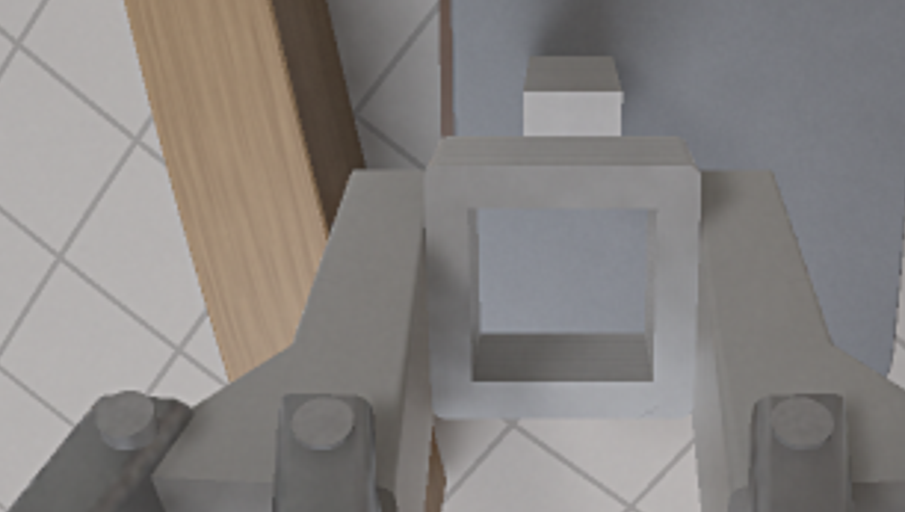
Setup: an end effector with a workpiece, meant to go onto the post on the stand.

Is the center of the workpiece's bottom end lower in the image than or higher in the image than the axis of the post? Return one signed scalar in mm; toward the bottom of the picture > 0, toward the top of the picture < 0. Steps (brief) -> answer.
Leading end at (562, 255), post at (572, 139)
Gap along the axis ≈ 63.3 mm
Pushed straight on, it lands at (562, 122)
Its miss has a component of 17.3 px toward the top of the picture
Scale that way ≈ 6.57 px/mm
Offset = 17.3 / 6.57 = 2.6 mm
Answer: -2.6
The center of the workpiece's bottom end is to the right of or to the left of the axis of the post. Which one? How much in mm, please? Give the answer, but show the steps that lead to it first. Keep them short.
Leading end at (562, 255), post at (572, 139)
Gap along the axis ≈ 63.3 mm
Pushed straight on, it lands at (562, 122)
Its miss has a component of 9.9 px left
Scale that way ≈ 6.71 px/mm
Offset = 9.9 / 6.71 = 1.5 mm
Answer: 1.5 mm left
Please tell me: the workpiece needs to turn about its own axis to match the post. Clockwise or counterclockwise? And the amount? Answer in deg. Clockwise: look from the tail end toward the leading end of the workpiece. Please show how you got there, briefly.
Across its leading end, its midline runs from (440, 254) to (684, 254)
Matched to the post, that would run from (440, 254) to (684, 254)
So it's rolled about 0°
Answer: 0 degrees
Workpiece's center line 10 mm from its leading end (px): (562, 289)
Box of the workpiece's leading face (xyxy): [437, 135, 687, 366]
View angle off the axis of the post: 13 degrees
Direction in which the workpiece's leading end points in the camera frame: [0.00, -0.25, 0.97]
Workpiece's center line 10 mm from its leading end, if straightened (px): (562, 289)
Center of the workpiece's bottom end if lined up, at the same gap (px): (577, 280)
